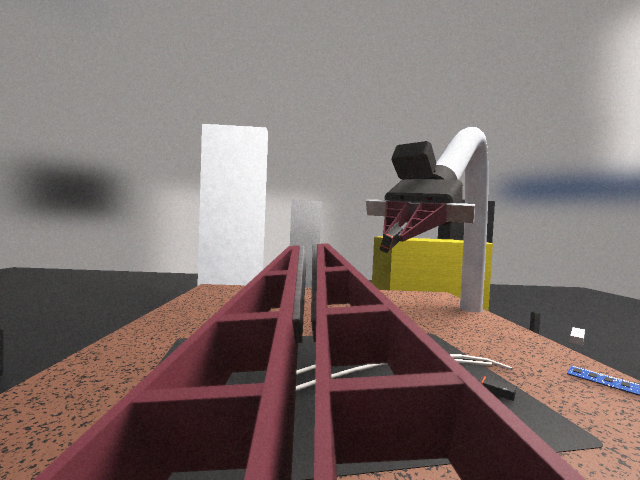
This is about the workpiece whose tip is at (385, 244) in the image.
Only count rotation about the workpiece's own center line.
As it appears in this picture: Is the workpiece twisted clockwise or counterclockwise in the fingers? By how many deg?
clockwise, 18°
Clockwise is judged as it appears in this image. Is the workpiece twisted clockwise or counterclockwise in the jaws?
clockwise
